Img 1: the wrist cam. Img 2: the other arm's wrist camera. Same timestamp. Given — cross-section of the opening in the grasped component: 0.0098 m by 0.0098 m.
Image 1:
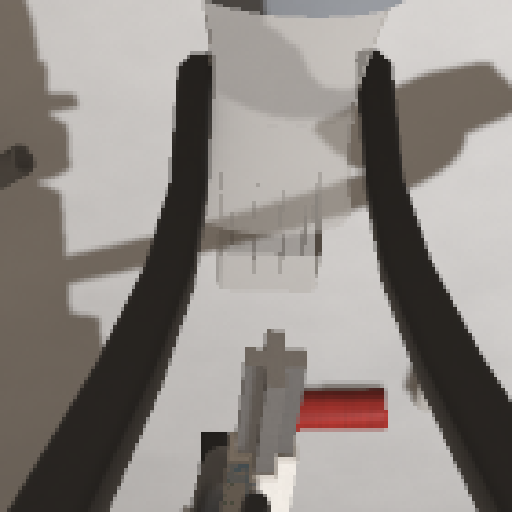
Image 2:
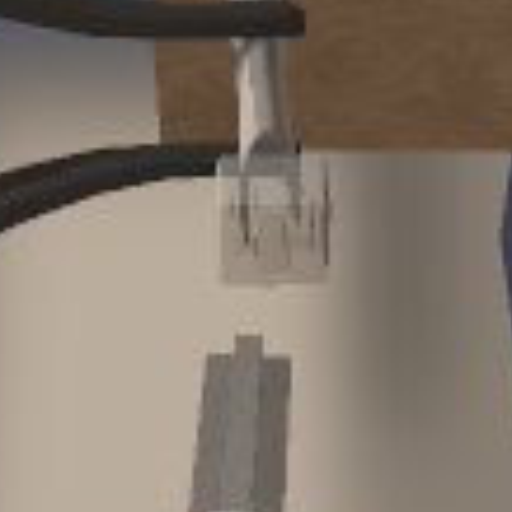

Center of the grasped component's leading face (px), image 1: (266, 247)
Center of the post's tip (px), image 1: (276, 357)
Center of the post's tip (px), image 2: (248, 365)
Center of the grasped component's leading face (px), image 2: (273, 245)
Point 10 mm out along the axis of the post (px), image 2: (253, 302)
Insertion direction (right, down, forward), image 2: [-0.07, 0.65, -0.75]
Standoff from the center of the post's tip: 2.39 cm
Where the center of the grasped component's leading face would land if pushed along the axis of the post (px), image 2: (264, 387)
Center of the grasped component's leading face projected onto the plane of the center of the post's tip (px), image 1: (253, 346)
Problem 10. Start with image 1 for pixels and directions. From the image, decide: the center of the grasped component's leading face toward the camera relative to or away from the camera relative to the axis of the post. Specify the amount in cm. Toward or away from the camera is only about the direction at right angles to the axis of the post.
0.12 cm away
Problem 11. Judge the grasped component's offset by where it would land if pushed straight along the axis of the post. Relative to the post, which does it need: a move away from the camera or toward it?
toward
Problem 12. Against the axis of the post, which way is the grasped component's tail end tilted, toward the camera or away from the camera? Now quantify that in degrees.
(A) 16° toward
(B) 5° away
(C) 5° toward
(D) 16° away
C
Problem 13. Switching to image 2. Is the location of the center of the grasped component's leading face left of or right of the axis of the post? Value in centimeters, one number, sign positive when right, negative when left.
0.18
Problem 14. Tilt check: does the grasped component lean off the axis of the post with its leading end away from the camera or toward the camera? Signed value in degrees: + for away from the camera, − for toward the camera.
-1
